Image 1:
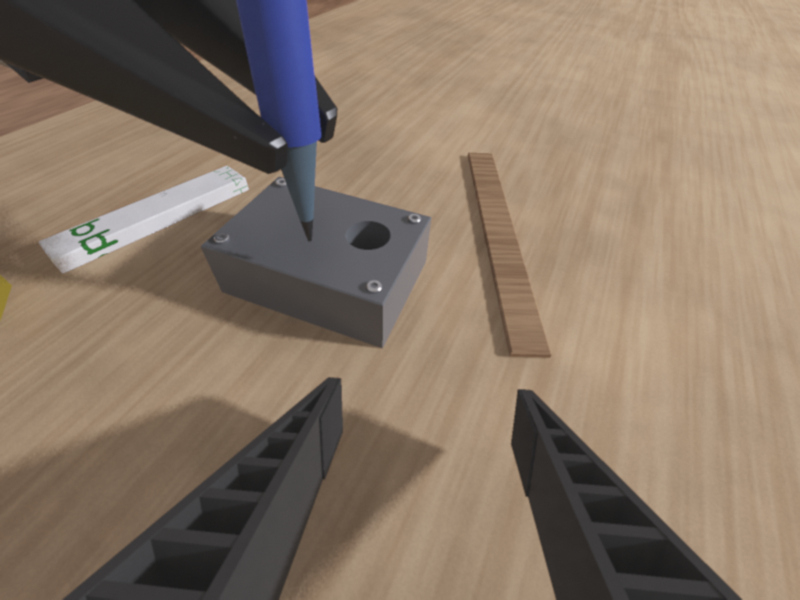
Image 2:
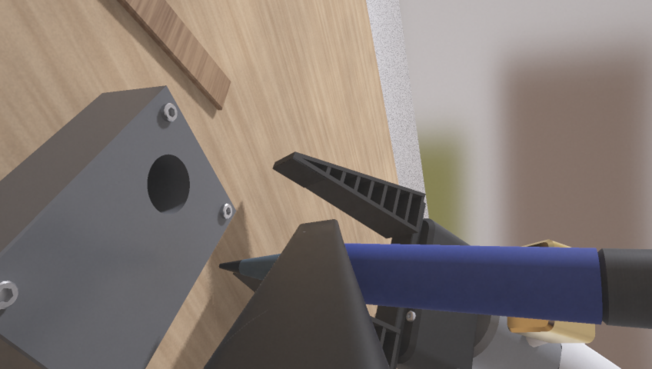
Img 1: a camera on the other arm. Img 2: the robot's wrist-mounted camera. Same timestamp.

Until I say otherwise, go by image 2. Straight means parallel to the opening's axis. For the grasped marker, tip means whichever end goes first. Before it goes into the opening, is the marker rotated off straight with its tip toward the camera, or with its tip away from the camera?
It's rotated with its tip away from the camera.

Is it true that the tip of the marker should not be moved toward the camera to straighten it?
No

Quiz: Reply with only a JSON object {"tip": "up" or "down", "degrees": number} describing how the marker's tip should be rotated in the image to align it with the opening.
{"tip": "up", "degrees": 2}

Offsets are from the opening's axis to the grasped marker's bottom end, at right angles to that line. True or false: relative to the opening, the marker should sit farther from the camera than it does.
False

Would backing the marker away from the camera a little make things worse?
Yes

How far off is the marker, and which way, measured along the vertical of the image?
22.6 mm toward the bottom

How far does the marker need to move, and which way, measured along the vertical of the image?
22.6 mm toward the top
